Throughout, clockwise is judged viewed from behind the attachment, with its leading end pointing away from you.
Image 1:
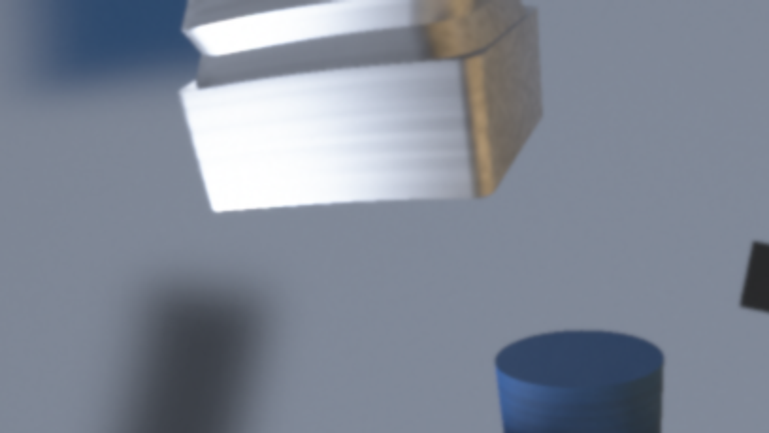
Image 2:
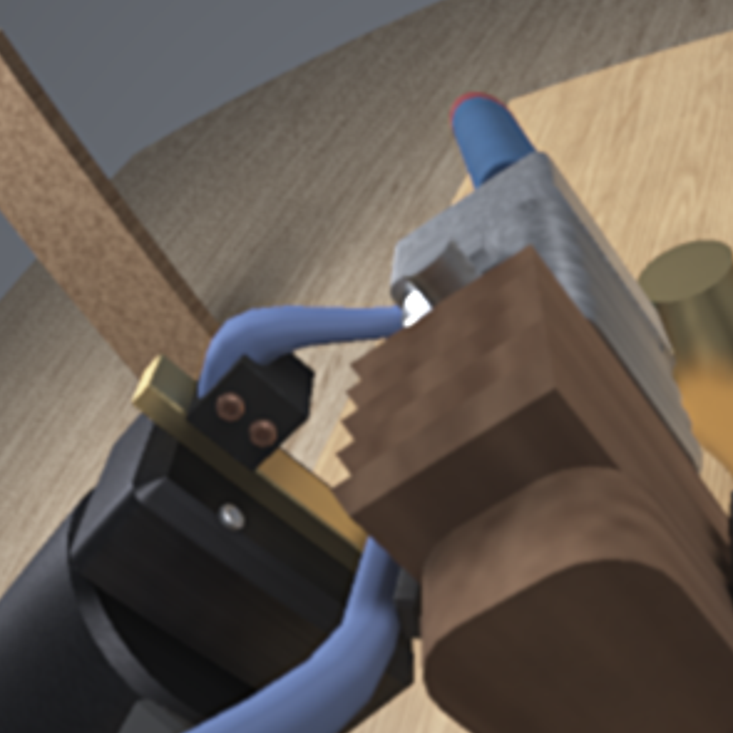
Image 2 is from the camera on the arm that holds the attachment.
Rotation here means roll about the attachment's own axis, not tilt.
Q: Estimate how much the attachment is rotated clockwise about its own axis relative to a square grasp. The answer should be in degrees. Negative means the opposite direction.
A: -30
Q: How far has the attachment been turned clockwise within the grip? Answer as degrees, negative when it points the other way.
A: -30
